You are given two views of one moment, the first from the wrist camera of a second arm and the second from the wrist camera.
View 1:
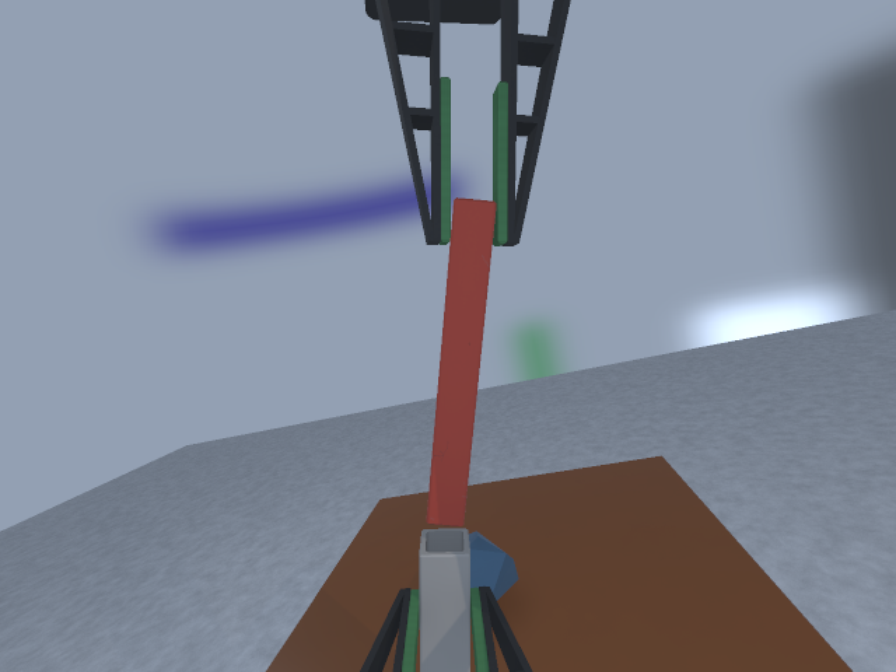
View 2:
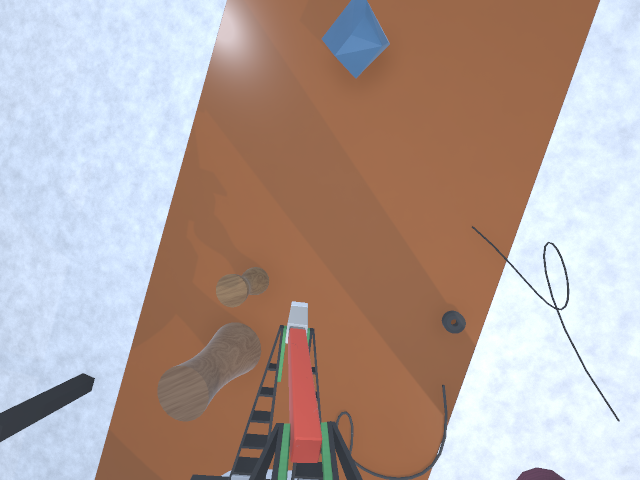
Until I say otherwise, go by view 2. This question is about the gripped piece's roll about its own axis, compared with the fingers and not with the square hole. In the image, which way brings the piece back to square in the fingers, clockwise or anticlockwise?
anticlockwise

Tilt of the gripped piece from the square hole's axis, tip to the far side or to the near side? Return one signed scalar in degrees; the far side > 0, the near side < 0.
-6

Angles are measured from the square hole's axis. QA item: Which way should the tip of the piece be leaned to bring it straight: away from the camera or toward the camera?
The tip should be leaned 6° away from the camera.

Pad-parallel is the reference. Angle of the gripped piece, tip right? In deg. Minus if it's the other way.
-4

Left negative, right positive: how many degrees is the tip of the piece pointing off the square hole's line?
-5°

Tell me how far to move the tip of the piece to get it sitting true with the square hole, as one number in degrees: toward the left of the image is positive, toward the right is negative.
-5°
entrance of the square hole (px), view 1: x=444, y=540
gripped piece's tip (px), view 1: x=445, y=515
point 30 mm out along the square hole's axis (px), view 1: x=444, y=426
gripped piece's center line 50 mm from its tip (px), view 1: x=463, y=327
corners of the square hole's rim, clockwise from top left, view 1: x=426, y=531, x=463, y=530, x=464, y=551, x=425, y=552
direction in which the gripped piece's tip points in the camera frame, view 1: [-0.09, 0.98, 0.16]
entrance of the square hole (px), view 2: x=296, y=334
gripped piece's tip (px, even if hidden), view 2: x=296, y=335
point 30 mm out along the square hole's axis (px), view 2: x=294, y=356
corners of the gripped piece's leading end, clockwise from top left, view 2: x=290, y=328, x=305, y=329, x=302, y=343, x=288, y=341
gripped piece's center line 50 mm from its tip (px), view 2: x=301, y=392
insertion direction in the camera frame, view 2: [-0.07, -0.05, 1.00]
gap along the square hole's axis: 6 mm
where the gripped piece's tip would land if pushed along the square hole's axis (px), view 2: x=297, y=332
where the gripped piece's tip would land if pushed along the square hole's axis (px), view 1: x=445, y=537

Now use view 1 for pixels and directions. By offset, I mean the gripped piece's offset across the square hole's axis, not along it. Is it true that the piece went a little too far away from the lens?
Yes

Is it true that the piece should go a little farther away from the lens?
No
